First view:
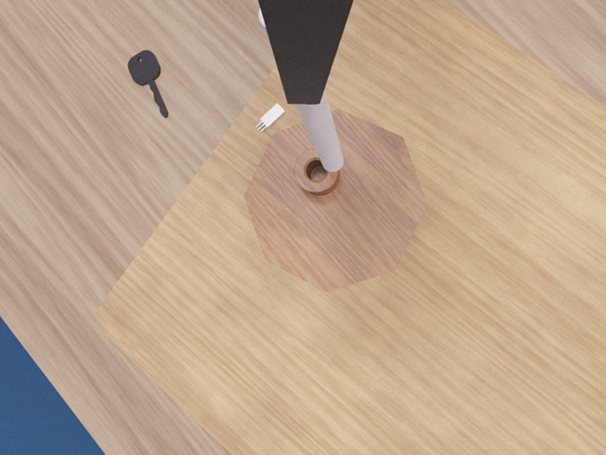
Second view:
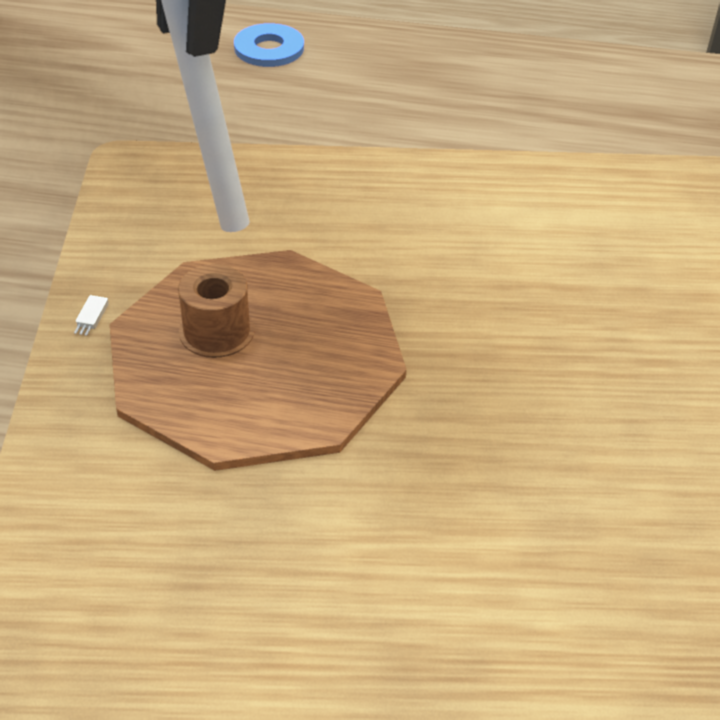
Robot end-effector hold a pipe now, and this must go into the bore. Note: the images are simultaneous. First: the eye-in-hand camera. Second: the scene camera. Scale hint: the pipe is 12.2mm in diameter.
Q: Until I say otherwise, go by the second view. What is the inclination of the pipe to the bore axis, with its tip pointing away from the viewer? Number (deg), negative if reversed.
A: -8

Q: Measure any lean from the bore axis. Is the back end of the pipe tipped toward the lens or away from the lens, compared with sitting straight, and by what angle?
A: Away from the lens, 8°

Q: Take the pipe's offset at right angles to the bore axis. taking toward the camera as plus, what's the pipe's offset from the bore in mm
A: -6.4 mm

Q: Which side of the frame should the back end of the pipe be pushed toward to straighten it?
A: Right

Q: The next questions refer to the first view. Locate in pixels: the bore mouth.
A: (316, 170)

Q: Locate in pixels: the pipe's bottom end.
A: (332, 161)

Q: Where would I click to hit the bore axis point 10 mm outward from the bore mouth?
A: (314, 167)

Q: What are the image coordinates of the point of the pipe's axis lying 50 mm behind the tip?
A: (317, 118)

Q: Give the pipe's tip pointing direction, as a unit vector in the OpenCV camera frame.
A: [0.22, 0.19, 0.96]

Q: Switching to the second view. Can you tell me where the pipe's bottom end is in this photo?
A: (235, 224)

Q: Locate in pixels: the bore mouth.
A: (212, 286)

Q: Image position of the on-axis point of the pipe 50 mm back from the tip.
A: (207, 116)

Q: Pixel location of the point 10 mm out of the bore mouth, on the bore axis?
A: (211, 268)

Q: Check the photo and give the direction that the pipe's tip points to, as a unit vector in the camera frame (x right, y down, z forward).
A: [0.14, 0.77, 0.62]

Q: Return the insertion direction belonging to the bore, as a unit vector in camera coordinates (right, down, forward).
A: [-0.02, 0.70, 0.71]

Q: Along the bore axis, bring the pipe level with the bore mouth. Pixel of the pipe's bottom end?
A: (238, 274)

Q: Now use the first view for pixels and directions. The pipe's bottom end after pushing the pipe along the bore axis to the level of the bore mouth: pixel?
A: (335, 169)
